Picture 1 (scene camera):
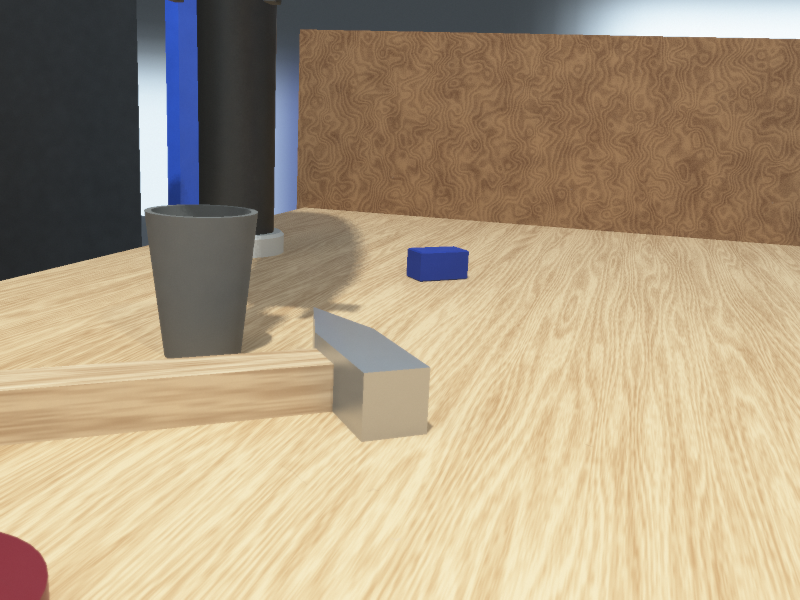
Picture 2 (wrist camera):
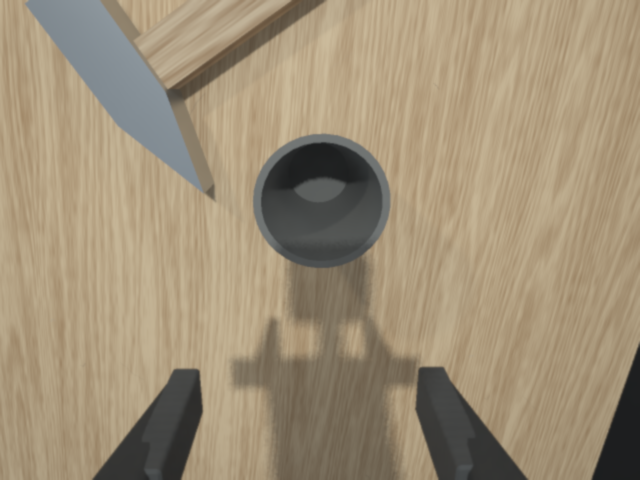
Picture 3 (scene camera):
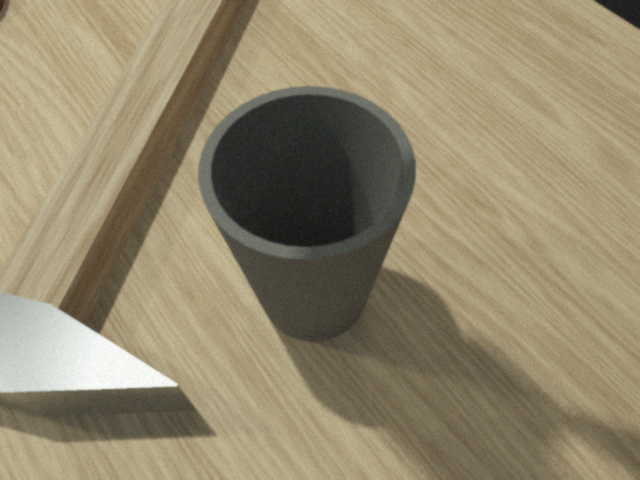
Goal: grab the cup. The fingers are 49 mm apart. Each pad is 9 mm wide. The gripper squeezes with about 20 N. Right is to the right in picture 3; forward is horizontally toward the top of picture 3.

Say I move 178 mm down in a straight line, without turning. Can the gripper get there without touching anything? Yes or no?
No
